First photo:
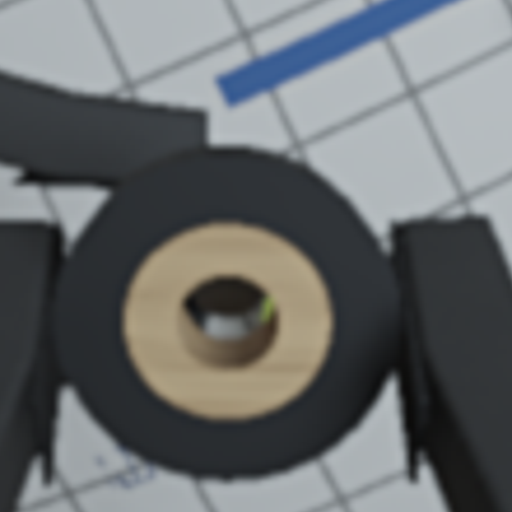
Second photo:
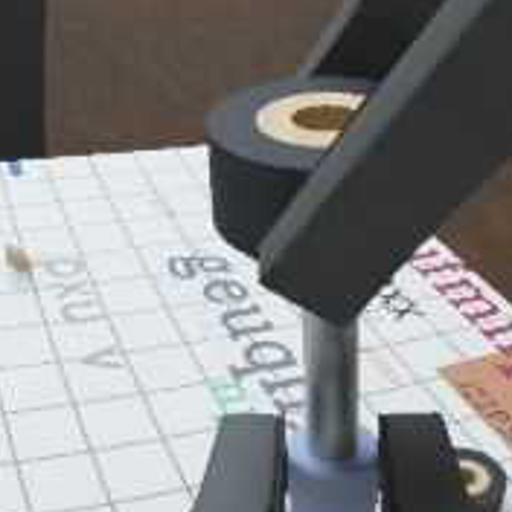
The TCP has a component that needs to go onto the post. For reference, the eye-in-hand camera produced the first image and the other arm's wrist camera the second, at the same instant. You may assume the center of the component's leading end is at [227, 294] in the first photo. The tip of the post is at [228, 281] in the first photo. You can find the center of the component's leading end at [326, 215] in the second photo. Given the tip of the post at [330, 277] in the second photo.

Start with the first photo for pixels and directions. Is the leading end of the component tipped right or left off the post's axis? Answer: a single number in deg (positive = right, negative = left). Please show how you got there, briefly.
Leading end at [227, 294]
10 mm back along its center line: [227, 312]
If it were straight, that would be at [228, 312]
The difference has a component of 0.5 px left
At about 10.48 px/mm, that's 0.5 / 10.48 = 0.0 mm
Its rear end leans asin(0.0 / 10) = 0° that way
Final answer: 0
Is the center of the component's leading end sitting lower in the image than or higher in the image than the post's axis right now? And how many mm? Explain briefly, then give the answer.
Leading end at [227, 294], post at [228, 281]
Gap along the axis ≈ 10.5 mm
Pushed straight on, it lands at [226, 278]
Its miss has a component of 3.2 px toward the top of the picture
Scale that way ≈ 8.7 px/mm
Offset = 3.2 / 8.7 = 0.4 mm
Final answer: Higher, 0.4 mm
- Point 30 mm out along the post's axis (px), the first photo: [230, 335]
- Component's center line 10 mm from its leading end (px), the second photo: [326, 152]
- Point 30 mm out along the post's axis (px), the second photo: [327, 87]
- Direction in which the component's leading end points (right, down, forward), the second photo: [0.00, 0.95, 0.32]
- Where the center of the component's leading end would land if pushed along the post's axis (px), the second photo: [327, 278]
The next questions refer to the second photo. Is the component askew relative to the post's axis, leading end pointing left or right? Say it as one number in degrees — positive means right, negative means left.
0
